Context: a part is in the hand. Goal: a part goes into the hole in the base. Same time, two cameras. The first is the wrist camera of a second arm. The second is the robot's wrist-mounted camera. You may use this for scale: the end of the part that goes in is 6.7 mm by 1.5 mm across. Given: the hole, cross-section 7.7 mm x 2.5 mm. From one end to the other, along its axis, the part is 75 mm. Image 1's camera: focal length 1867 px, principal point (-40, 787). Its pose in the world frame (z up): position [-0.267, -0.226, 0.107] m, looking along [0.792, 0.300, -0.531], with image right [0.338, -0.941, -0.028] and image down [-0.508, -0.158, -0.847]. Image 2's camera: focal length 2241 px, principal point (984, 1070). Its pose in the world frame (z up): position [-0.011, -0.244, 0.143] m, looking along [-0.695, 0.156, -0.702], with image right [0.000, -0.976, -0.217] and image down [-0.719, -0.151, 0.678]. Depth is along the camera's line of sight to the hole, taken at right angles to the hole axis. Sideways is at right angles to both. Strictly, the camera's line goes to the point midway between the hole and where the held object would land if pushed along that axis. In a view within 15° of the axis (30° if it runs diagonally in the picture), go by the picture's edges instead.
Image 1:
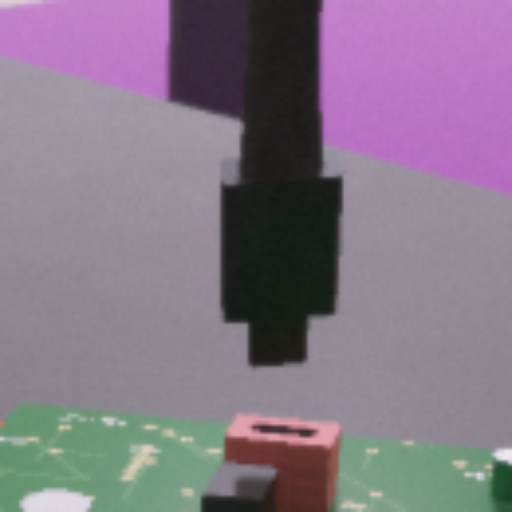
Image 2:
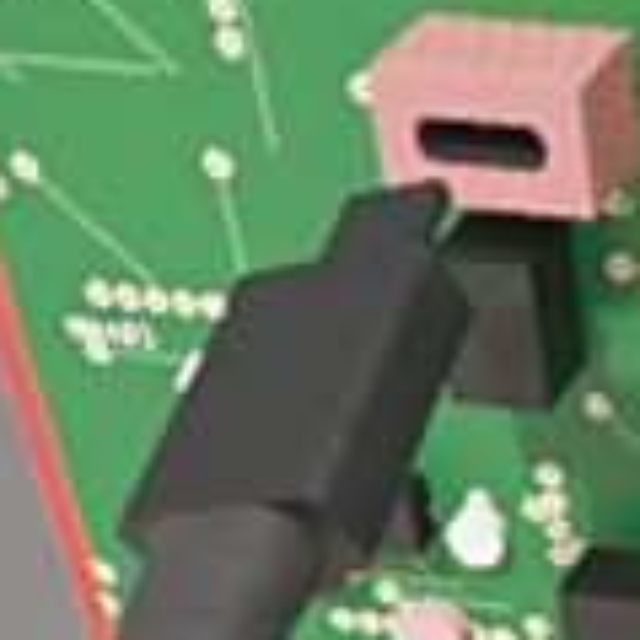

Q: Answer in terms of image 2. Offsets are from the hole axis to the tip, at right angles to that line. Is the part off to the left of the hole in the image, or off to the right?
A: It's off to the left.
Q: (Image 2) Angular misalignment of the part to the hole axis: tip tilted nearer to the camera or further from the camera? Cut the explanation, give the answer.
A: nearer
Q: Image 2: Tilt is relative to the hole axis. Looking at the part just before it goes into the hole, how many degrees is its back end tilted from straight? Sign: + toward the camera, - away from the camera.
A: -11°
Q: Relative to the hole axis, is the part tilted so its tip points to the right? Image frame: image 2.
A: no
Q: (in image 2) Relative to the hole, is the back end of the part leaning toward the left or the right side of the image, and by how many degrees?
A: Toward the right side, 14 degrees
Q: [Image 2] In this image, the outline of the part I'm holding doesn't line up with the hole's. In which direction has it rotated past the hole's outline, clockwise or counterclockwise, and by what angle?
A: Counterclockwise, 17°.
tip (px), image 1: (277, 361)
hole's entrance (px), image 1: (283, 430)
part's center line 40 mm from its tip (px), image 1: (283, 27)
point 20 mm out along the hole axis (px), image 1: (295, 258)
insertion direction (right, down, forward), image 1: [0.03, 0.85, 0.53]
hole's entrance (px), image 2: (480, 144)
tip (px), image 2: (400, 196)
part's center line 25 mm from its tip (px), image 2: (239, 552)
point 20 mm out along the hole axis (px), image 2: (329, 301)
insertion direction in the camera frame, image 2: [0.22, -0.68, 0.70]
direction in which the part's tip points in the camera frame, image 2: [0.19, -0.87, 0.46]
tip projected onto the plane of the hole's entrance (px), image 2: (458, 138)
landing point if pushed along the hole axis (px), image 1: (273, 428)
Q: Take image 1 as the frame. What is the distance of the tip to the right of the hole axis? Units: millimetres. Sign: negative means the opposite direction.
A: -1.2
